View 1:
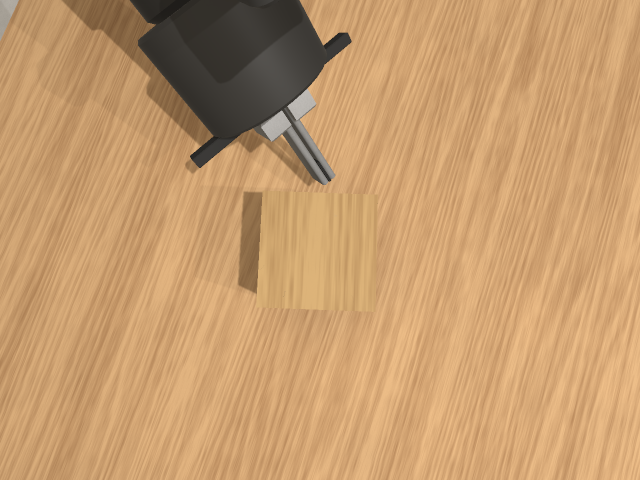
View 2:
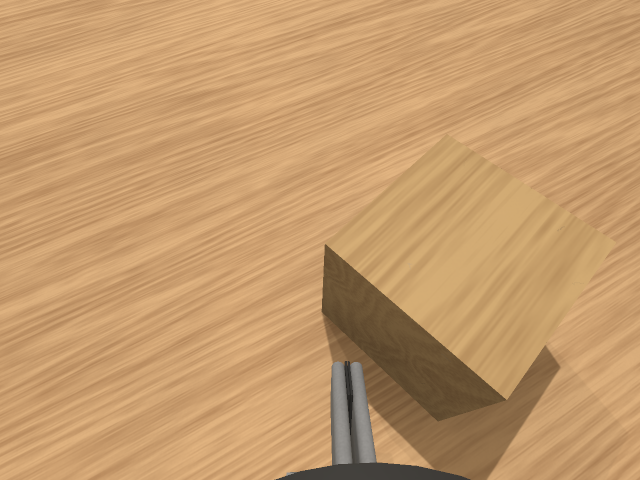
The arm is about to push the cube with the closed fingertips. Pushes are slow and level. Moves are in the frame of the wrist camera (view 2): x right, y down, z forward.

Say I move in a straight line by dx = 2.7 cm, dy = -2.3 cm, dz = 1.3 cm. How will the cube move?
It slides along with almost no turn.

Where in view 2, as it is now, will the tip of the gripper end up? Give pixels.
[416, 310]
